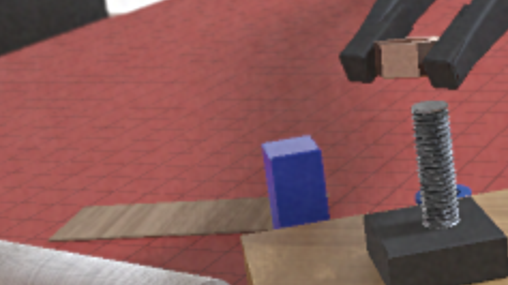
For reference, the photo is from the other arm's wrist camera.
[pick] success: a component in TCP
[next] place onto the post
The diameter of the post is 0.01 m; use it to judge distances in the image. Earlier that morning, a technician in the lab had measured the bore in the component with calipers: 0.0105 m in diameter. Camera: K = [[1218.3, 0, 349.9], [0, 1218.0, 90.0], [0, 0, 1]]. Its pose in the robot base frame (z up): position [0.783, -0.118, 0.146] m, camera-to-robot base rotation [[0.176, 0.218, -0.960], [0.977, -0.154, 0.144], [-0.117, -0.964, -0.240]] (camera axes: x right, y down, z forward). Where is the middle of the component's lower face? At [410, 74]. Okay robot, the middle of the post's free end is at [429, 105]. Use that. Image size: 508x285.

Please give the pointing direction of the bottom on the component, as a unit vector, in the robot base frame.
[0.11, -0.07, -0.99]
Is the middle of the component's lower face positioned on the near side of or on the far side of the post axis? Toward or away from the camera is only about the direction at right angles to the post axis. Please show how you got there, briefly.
Bottom at [410, 74], post at [429, 105]
Gap along the axis ≈ 10.3 mm
Pushed straight on, it lands at [415, 114]
Its miss has a component of 7.4 px to the near side
Scale that way ≈ 1.03 px/mm
Offset = 7.4 / 1.03 = 7.2 mm
Answer: near side
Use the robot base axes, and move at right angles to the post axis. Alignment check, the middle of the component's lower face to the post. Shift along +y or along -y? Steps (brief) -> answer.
Move right ≈ 3.8 mm, along [0.21, 0.98, 0.00]
Move to the far side ≈ 7.2 mm, along [-0.98, 0.21, 0.00]
y: 3.8 × 0.98 + 7.2 × 0.21 = 5.2 mm
Answer: +y
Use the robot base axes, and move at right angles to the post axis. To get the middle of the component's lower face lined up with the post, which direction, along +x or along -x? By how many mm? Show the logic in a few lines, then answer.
Move right ≈ 3.8 mm, along [0.21, 0.98, 0.00]
Move to the far side ≈ 7.2 mm, along [-0.98, 0.21, 0.00]
x: 3.8 × 0.21 + 7.2 × -0.98 = -6.3 mm
Answer: 6.3 mm -x
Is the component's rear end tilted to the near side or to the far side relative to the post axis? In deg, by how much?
7° to the far side
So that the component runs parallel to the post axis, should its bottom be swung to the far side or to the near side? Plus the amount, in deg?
7° to the far side
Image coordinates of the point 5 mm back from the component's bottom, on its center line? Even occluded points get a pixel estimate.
[409, 54]
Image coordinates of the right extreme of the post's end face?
[447, 103]
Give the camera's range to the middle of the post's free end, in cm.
31.4 cm
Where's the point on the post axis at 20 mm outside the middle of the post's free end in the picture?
[421, 29]
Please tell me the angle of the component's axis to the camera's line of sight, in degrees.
84
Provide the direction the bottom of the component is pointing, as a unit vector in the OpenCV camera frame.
[0.07, 0.99, 0.12]
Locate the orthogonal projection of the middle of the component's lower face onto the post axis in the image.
[425, 66]
